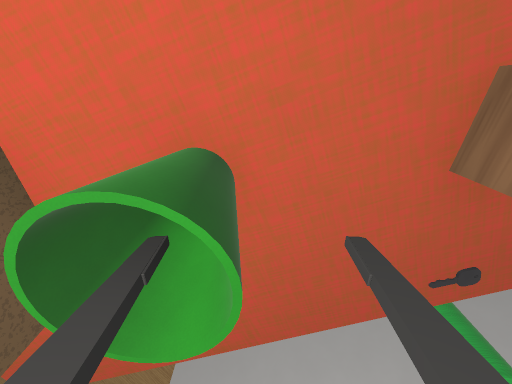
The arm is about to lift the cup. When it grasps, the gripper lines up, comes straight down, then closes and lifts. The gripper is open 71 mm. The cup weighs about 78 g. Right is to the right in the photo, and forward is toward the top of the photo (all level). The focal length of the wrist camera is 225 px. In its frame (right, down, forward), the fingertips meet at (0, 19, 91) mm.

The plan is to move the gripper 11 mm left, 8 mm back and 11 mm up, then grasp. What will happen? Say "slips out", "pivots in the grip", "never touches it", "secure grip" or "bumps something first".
secure grip
